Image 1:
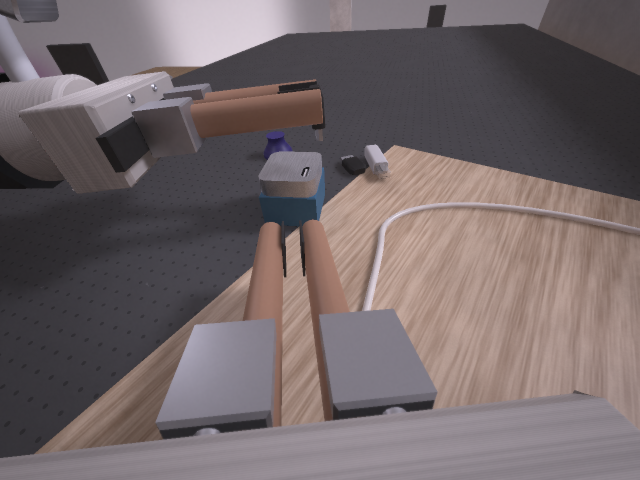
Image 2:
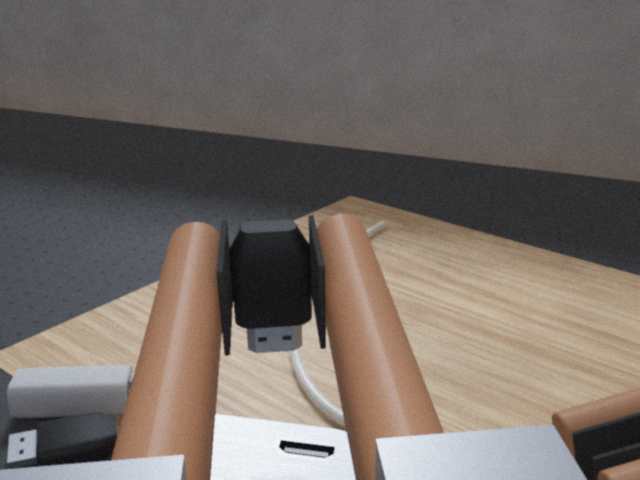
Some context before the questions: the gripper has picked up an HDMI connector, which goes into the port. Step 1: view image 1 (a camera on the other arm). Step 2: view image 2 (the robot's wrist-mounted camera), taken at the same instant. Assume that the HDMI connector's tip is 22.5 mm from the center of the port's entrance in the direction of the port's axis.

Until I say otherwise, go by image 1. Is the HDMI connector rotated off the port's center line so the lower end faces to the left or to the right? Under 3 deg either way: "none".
none
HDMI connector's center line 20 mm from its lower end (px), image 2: [271, 279]
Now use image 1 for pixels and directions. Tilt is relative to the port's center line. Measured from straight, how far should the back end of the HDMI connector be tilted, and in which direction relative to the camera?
3.7°, toward the camera
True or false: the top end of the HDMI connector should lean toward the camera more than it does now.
True
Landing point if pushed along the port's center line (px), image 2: [273, 418]
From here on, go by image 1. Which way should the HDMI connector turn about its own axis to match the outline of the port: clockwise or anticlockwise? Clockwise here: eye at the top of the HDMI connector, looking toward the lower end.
Clockwise
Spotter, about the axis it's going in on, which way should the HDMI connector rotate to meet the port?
Clockwise
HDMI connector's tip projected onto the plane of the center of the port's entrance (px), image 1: [320, 165]
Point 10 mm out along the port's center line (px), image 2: [307, 417]
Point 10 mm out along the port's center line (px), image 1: [304, 159]
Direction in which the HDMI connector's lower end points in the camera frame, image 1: [0.10, 0.78, 0.61]
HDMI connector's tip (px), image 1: [319, 137]
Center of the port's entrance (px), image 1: [305, 171]
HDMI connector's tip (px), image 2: [275, 347]
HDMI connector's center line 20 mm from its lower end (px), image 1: [316, 109]
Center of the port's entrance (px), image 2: [306, 449]
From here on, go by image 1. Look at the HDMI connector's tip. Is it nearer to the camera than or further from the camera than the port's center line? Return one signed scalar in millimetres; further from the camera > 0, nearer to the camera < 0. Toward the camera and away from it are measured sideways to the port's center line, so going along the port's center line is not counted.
8.3
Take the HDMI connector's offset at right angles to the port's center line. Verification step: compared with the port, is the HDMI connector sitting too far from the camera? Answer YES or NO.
YES
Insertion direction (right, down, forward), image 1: [0.06, 0.75, 0.66]
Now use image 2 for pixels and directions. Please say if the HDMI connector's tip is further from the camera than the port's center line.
Yes
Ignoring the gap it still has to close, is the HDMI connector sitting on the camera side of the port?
No
